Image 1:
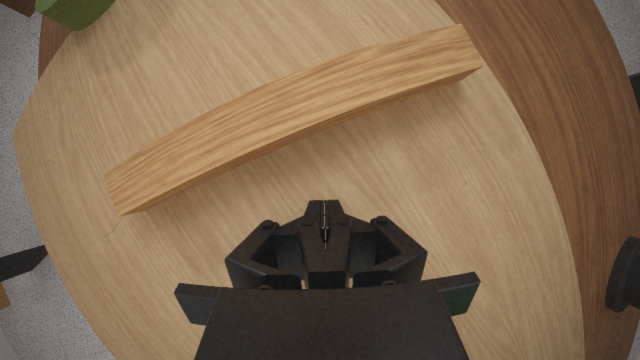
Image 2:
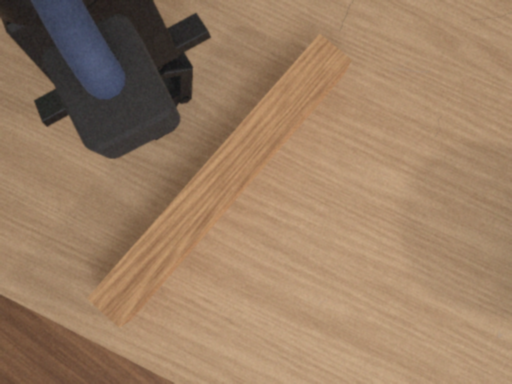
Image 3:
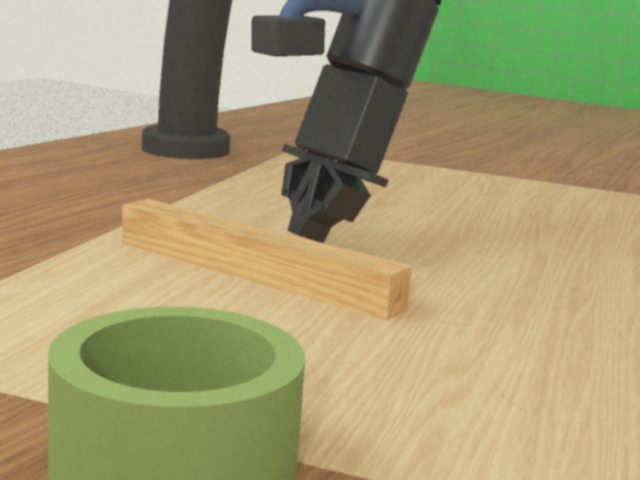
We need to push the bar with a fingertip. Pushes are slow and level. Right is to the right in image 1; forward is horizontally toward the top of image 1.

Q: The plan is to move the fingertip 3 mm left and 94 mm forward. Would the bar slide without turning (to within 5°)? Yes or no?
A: No

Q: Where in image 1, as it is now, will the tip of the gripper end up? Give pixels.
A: [318, 36]

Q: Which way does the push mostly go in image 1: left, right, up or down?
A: up

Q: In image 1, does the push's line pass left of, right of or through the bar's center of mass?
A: Right of it

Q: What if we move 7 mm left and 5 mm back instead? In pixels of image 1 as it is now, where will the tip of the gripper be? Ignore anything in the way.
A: [310, 231]
